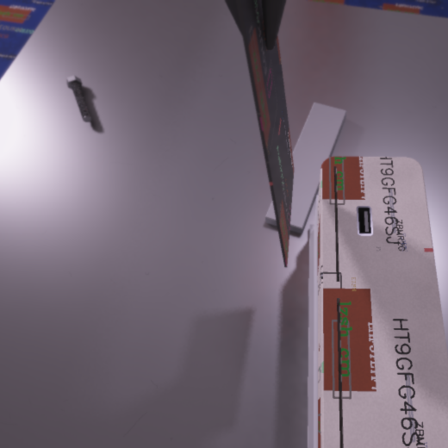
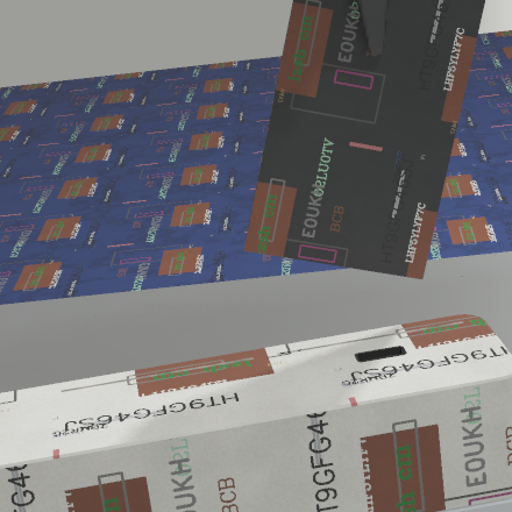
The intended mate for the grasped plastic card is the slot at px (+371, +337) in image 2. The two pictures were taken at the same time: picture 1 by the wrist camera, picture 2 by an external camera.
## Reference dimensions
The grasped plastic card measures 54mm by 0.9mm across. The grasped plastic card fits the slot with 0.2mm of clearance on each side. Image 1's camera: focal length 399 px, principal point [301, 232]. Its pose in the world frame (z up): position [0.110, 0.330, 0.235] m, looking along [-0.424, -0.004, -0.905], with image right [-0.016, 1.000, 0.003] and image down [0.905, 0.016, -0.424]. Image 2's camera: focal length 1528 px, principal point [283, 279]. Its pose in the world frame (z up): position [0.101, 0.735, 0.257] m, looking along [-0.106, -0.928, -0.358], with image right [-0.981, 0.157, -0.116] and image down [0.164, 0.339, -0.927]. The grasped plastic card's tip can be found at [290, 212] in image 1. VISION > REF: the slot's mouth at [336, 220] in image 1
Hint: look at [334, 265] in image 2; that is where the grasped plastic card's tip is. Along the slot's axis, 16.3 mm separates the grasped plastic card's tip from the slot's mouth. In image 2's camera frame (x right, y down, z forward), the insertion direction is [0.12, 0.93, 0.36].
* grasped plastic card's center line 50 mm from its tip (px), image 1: [271, 86]
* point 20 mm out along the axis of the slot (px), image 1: [340, 196]
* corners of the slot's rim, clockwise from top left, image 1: [333, 168], [336, 168], [339, 278], [336, 278]
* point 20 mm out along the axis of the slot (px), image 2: [364, 272]
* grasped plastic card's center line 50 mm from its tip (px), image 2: [369, 96]
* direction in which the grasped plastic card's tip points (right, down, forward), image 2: [-0.20, 0.96, 0.22]
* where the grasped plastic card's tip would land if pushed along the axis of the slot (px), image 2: [339, 316]
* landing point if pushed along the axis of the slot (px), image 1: [290, 230]

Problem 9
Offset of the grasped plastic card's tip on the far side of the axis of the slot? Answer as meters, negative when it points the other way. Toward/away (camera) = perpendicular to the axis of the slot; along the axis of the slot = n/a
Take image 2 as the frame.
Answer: 0.0180

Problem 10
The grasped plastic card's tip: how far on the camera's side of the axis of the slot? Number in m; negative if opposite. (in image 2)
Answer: -0.0180

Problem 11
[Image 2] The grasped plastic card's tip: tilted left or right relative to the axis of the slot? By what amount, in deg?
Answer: left, 18°

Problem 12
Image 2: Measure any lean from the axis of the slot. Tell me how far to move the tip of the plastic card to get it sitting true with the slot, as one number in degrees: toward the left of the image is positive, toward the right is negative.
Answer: -18°

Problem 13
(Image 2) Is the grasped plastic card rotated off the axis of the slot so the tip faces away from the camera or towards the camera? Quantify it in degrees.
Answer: towards, 9°

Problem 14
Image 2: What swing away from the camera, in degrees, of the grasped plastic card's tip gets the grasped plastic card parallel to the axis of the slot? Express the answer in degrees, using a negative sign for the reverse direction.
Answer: 9

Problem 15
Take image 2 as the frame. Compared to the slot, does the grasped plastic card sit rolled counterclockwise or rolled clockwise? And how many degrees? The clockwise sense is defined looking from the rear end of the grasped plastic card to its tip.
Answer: 0°

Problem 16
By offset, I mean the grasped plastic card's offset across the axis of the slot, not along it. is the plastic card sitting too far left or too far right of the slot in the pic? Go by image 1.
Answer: too far left

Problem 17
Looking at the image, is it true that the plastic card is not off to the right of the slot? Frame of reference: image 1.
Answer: Yes
